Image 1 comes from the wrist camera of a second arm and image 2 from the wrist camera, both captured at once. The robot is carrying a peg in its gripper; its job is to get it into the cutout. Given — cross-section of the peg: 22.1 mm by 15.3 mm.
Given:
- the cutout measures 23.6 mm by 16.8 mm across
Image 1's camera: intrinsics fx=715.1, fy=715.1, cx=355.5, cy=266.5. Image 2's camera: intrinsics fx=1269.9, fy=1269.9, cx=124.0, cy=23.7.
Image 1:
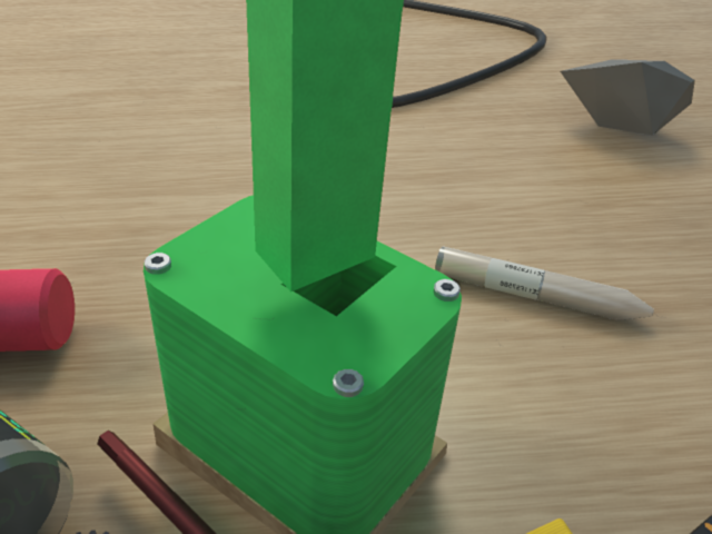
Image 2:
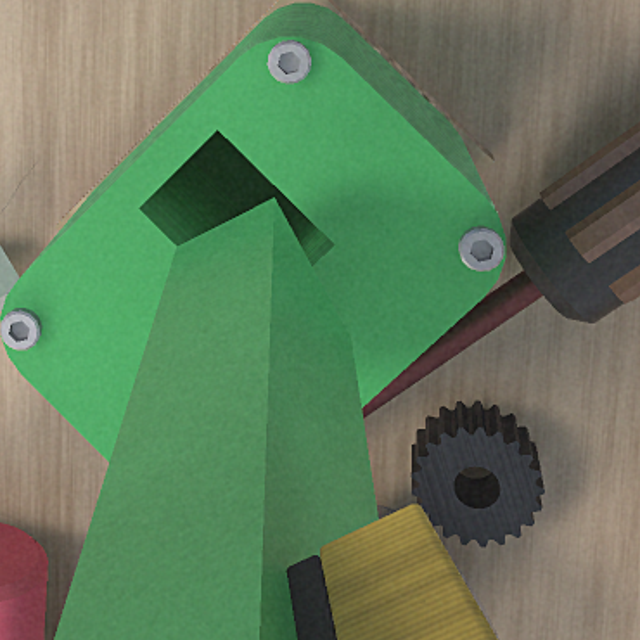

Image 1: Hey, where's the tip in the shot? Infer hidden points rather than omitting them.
[315, 257]

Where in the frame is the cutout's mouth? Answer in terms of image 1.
[340, 275]

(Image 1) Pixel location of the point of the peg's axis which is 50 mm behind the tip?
[323, 46]

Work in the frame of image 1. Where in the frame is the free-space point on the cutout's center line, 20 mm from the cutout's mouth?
[343, 206]

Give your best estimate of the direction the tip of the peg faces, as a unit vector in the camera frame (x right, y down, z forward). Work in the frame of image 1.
[-0.07, 0.74, 0.67]

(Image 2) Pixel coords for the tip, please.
[263, 290]

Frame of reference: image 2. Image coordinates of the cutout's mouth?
[235, 226]

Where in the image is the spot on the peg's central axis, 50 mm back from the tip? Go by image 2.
[255, 442]

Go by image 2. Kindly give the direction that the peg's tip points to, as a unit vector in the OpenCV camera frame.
[0.12, -0.10, 0.99]

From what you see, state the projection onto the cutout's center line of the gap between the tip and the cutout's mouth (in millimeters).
9.4 mm

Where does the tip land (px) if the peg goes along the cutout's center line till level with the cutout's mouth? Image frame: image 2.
[267, 270]

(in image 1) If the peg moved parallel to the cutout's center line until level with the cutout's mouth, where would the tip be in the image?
[314, 288]

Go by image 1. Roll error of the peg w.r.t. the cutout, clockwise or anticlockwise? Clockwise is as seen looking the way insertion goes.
Clockwise

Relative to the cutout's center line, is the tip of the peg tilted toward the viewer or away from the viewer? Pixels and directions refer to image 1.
Away

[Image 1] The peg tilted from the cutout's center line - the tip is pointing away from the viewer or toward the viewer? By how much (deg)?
Away, 3°

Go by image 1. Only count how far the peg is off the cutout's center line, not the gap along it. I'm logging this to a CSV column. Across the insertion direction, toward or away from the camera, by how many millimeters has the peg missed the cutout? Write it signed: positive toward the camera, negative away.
5.3

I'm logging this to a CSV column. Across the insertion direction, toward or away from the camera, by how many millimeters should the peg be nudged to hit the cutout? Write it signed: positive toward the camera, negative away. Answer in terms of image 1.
-5.3

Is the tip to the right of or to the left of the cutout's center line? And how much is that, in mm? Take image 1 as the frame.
Left, 5.9 mm

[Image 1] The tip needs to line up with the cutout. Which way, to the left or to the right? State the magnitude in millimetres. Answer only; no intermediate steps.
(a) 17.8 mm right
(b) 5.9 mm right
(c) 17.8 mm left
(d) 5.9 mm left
b

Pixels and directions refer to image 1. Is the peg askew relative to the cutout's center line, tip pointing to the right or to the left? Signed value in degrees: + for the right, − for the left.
-1

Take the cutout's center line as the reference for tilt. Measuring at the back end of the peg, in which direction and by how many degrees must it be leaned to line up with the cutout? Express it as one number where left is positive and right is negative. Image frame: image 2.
+2°

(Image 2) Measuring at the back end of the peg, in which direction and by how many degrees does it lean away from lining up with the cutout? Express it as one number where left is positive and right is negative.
-2°
